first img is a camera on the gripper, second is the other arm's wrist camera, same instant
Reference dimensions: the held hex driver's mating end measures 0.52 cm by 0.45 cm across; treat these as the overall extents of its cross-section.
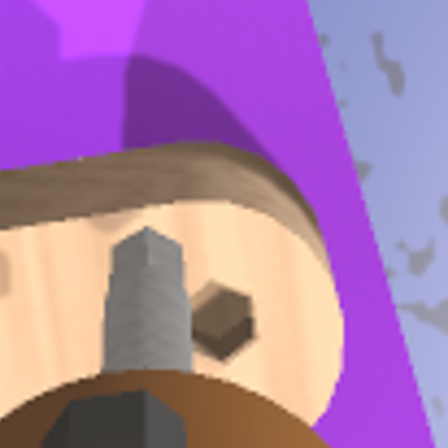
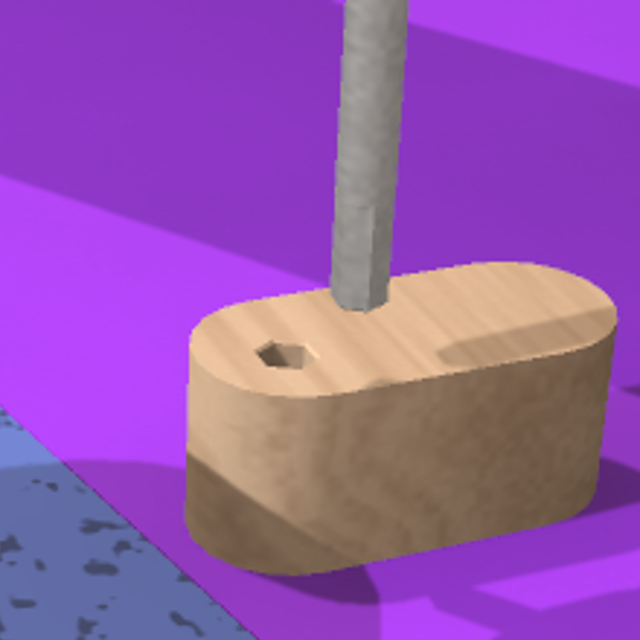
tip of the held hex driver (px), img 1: [147, 265]
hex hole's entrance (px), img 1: [215, 323]
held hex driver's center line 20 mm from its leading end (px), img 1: [147, 356]
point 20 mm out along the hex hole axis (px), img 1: [223, 411]
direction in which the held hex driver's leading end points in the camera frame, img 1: [0.05, -0.42, 0.90]
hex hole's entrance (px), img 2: [286, 354]
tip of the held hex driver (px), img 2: [358, 301]
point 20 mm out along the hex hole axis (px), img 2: [297, 146]
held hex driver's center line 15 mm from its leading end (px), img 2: [368, 139]
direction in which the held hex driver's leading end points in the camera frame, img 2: [-0.05, 0.82, 0.57]
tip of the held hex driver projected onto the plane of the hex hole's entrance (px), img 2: [353, 380]
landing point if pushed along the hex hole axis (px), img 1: [146, 235]
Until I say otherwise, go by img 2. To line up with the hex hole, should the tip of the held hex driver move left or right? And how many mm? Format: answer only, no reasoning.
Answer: left, 6.1 mm
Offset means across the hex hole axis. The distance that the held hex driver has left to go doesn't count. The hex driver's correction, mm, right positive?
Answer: -6.1 mm
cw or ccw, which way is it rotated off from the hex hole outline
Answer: cw
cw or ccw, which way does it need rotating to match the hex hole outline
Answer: ccw
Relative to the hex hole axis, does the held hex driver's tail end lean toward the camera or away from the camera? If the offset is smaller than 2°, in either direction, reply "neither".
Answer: neither
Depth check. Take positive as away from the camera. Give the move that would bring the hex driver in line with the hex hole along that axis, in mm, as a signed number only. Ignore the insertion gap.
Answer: +4.2
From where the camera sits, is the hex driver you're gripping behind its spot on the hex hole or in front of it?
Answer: In front
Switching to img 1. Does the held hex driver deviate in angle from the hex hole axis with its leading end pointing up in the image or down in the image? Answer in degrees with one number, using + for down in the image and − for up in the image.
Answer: -1
